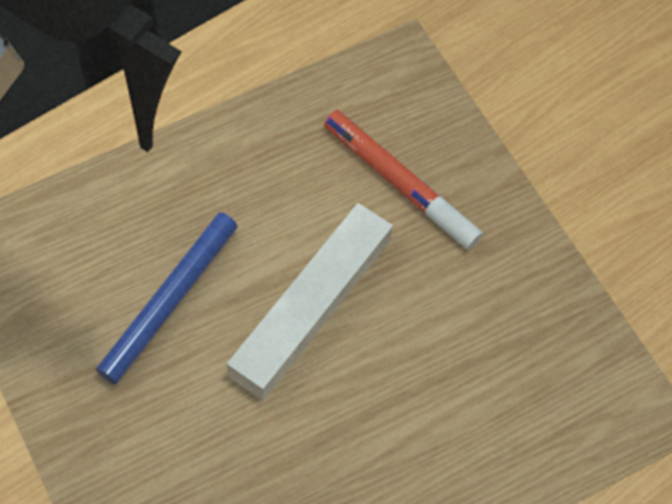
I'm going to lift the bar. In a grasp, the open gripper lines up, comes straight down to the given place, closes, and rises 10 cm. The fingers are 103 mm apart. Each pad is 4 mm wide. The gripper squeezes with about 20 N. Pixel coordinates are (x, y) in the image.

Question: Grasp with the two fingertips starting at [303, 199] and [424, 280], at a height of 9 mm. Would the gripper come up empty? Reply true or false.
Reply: false
